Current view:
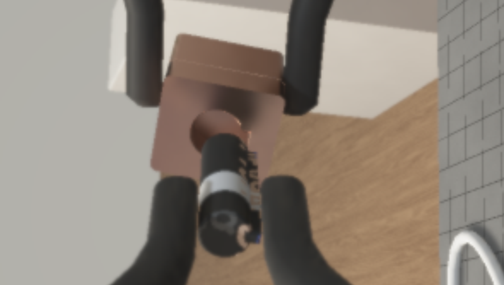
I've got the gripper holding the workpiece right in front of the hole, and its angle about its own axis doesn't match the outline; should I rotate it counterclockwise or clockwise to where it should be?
Rotate it 4° clockwise.
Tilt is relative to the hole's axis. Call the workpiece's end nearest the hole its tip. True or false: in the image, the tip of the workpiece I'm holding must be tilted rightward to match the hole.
True
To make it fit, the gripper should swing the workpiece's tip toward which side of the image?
Right
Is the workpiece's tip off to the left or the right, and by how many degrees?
The left, 3°
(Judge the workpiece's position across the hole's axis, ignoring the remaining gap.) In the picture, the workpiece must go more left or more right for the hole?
More left
